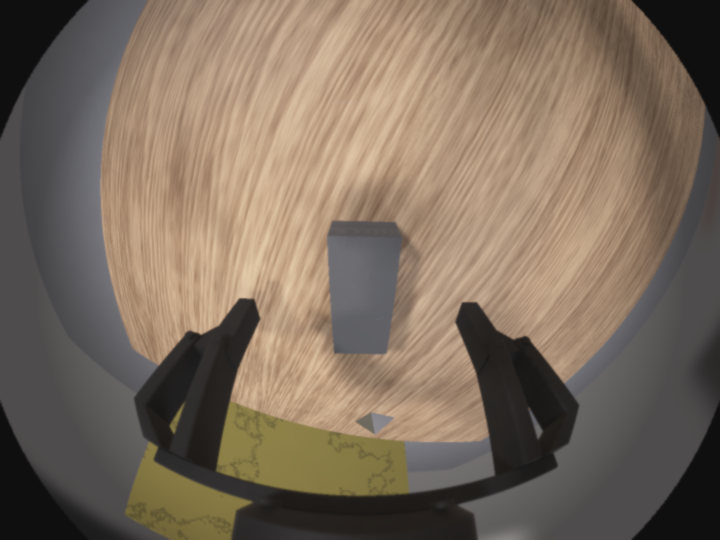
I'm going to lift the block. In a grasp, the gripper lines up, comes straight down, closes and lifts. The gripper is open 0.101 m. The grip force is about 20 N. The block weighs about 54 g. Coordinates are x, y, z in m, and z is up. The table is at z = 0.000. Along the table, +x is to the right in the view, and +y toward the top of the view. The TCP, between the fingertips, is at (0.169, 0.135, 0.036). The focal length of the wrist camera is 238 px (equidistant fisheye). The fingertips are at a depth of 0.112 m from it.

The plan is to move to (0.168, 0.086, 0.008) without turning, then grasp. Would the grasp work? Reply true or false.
true

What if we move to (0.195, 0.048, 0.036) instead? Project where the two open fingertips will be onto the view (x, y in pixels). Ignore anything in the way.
(326, 399) and (458, 394)

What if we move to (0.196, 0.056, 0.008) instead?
(328, 364) and (453, 361)

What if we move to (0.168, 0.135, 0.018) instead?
(266, 289) and (446, 292)

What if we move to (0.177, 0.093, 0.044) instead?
(286, 373) and (456, 372)

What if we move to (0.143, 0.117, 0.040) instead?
(224, 335) and (405, 345)

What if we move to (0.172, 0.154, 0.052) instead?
(241, 298) and (488, 301)
